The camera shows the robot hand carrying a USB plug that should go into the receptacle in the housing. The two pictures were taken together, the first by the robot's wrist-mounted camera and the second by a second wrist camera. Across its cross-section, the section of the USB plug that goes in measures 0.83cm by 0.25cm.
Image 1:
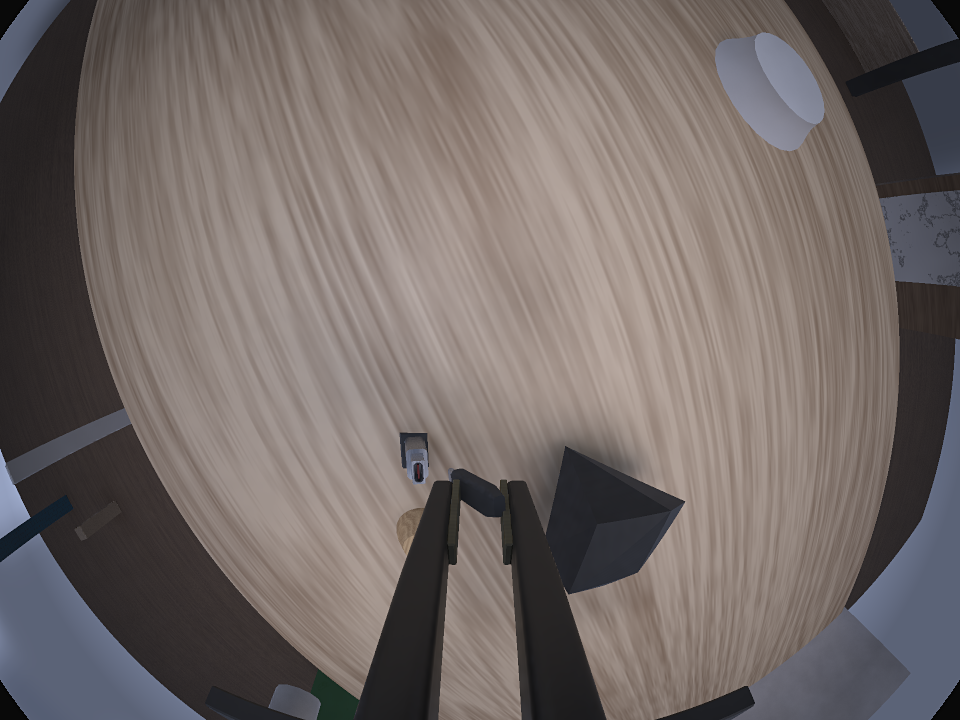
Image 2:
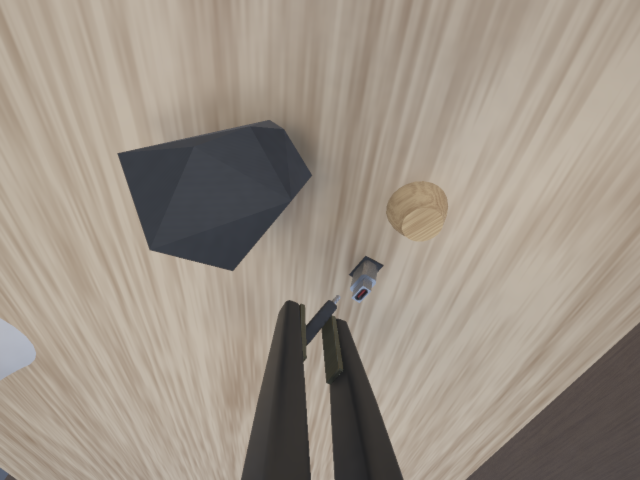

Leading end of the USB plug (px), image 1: (451, 477)
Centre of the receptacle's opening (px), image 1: (418, 472)
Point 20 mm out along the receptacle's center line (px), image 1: (422, 496)
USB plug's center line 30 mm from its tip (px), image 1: (488, 499)
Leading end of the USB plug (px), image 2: (336, 299)
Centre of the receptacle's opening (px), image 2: (361, 294)
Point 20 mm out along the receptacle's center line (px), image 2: (356, 320)
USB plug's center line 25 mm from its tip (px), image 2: (310, 330)
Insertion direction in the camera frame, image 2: [0.20, -0.51, 0.83]
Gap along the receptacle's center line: 11.2 mm
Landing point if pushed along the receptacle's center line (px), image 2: (339, 285)
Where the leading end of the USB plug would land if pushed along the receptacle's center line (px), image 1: (447, 465)
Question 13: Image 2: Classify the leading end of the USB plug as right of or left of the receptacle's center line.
Left
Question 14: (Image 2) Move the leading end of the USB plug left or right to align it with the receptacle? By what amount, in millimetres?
Right, 12.6 mm
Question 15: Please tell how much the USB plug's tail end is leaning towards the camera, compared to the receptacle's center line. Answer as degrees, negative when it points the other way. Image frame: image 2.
-4.1
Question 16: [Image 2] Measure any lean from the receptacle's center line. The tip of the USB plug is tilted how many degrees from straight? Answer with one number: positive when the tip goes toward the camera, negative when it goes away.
+4.1°
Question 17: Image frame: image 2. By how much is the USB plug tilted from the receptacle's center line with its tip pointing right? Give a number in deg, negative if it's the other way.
18.8
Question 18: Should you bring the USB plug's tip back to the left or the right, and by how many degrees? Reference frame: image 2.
The left, 18.8°
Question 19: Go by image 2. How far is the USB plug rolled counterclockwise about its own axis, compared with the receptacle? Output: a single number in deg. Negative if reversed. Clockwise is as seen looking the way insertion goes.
1.5
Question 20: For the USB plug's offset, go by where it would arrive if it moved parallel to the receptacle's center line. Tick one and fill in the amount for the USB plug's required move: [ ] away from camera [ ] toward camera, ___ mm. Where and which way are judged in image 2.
Away from camera, 2.7 mm
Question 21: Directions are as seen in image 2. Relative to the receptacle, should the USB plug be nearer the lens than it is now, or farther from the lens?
Farther
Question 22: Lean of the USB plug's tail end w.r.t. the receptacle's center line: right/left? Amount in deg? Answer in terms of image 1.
Right, 17.1°
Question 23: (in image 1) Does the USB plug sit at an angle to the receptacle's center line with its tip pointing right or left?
Left
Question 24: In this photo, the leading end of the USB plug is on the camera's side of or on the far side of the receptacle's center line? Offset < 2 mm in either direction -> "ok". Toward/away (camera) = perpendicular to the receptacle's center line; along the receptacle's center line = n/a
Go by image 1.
ok
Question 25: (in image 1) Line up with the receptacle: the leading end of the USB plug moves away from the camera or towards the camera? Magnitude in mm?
Away, 0.5 mm
